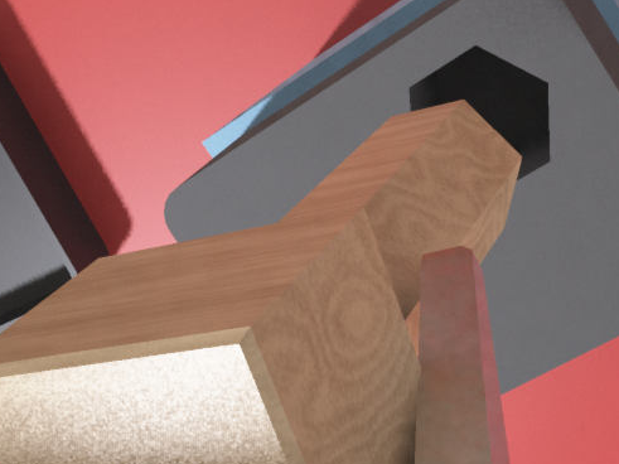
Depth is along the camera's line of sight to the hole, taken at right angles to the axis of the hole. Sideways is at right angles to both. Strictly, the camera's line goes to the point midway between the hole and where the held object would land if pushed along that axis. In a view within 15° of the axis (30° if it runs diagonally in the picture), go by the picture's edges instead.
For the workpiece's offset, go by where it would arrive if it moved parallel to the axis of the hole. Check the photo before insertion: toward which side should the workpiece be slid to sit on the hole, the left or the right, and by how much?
The right, 1.0 mm
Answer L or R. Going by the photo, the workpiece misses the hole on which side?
L
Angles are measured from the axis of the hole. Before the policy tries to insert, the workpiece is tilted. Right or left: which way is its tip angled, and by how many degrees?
Right, 6.0 degrees
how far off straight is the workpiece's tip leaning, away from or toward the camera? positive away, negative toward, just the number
-9.4°
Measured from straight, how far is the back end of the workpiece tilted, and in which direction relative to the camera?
9.4°, away from the camera
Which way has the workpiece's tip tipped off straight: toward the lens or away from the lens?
Toward the lens, by 9.4°.
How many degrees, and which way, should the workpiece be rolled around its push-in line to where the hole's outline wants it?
16.2° counterclockwise.
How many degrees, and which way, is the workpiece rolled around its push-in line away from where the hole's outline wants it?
16.2° clockwise.
